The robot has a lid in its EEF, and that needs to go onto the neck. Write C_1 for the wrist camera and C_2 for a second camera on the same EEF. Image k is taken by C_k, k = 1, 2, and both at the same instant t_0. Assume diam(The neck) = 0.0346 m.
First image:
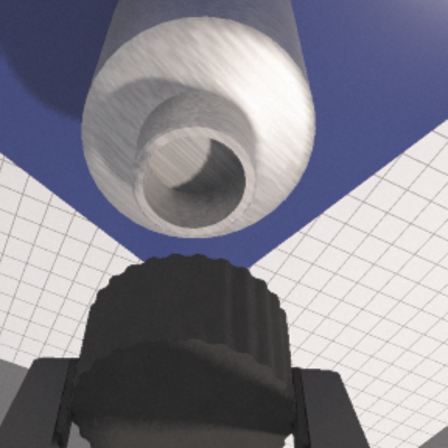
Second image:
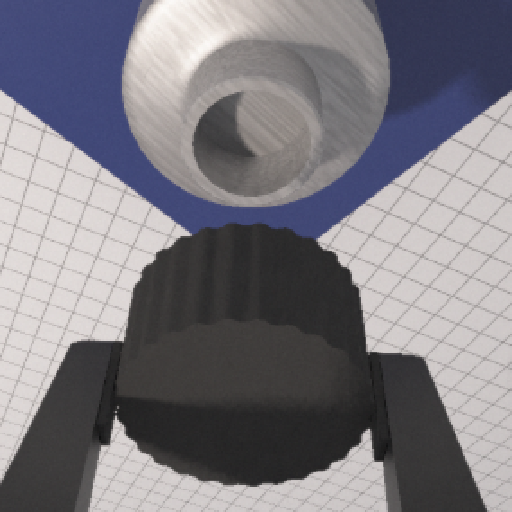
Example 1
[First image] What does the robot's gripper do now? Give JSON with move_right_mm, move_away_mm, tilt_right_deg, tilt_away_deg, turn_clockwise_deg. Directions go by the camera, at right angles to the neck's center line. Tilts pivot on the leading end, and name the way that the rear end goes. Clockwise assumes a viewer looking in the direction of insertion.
{"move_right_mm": -0.1, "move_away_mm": -0.3, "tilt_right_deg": 0, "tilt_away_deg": 0, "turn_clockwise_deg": 0}
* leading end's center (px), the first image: (185, 334)
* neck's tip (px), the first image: (193, 184)
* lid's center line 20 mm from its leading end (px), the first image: (181, 406)
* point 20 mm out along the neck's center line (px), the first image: (191, 226)
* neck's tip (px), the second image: (251, 146)
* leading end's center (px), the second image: (244, 316)
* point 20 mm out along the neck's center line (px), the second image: (249, 194)
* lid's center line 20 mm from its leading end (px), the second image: (242, 398)
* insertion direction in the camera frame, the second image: [0.09, -0.73, 0.68]
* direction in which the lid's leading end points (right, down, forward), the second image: [0.08, -0.72, 0.69]
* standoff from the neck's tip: 59.6 mm
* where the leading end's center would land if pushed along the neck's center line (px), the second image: (251, 145)
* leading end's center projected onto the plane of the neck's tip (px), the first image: (193, 185)
